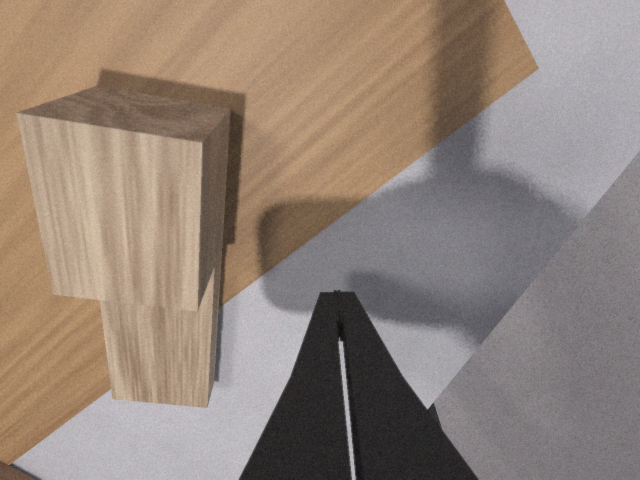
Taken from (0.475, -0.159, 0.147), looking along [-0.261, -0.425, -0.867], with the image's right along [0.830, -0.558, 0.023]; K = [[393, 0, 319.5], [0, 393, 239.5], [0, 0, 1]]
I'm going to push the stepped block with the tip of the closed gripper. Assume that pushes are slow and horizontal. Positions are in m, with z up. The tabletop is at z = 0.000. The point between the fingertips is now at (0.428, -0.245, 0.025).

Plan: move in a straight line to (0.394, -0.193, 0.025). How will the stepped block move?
It slides, and turns counterclockwise by about 15° (seen from above).
